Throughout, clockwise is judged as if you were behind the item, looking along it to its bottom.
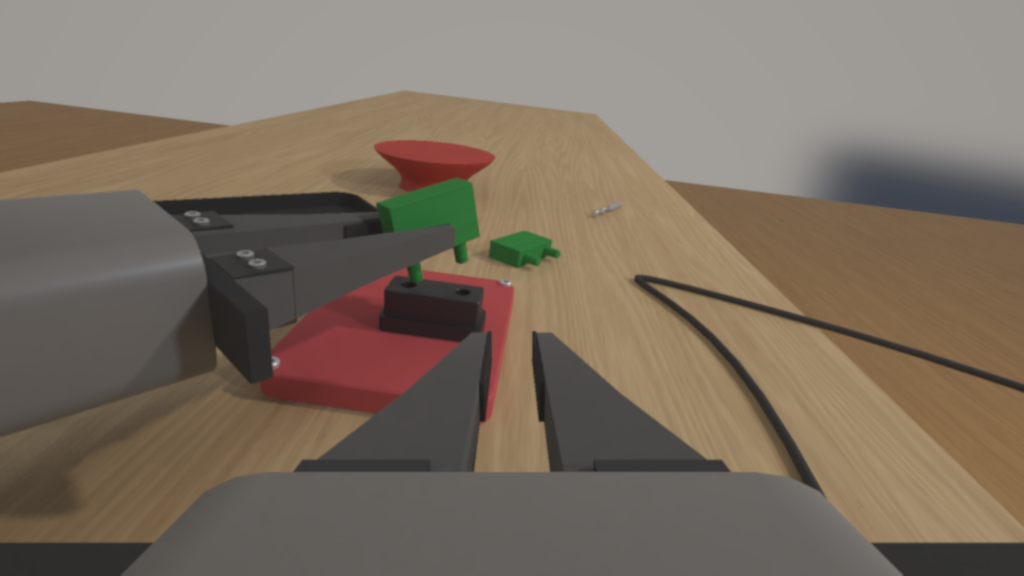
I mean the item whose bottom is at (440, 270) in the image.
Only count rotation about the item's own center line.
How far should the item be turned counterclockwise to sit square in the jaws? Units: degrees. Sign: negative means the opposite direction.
7
